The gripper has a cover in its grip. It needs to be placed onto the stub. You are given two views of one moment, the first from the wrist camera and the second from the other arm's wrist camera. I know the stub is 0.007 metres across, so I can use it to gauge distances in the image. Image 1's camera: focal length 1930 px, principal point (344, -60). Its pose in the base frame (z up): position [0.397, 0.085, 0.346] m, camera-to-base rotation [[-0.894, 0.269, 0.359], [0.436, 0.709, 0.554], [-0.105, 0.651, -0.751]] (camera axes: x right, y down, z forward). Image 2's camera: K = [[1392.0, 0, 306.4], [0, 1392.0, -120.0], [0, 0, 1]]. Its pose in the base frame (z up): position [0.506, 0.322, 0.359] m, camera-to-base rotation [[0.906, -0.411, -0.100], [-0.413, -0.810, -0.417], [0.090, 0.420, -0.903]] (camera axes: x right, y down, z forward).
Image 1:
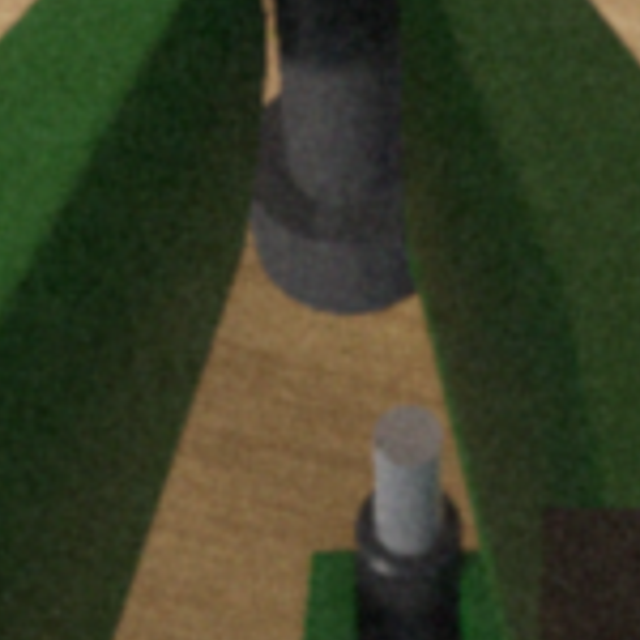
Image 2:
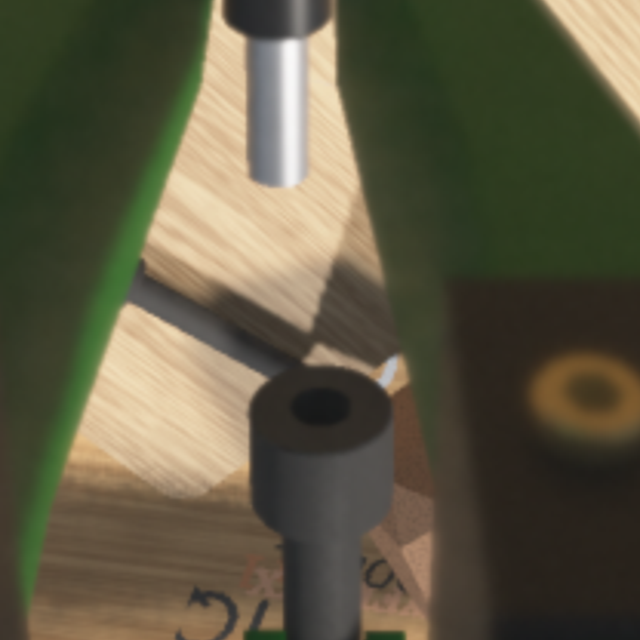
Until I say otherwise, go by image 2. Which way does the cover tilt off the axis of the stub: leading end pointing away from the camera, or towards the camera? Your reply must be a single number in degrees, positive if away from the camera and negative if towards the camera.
+5

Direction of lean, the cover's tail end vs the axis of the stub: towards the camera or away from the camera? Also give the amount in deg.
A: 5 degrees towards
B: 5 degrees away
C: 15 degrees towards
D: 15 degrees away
A
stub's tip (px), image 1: (408, 435)
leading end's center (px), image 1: (351, 229)
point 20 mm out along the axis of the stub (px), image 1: (407, 325)
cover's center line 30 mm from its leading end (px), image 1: (337, 26)
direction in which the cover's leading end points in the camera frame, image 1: [0.04, 0.64, 0.77]
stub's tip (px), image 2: (278, 170)
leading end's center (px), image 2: (321, 406)
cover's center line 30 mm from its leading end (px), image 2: (322, 611)
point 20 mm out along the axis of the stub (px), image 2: (279, 319)
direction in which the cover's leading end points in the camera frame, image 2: [-0.01, -0.96, -0.27]
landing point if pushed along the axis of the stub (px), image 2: (322, 165)
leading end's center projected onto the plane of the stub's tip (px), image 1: (359, 425)

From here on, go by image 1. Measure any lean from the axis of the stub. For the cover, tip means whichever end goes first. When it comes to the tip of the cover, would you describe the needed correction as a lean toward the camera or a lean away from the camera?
Toward

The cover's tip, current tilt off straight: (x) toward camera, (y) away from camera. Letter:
y
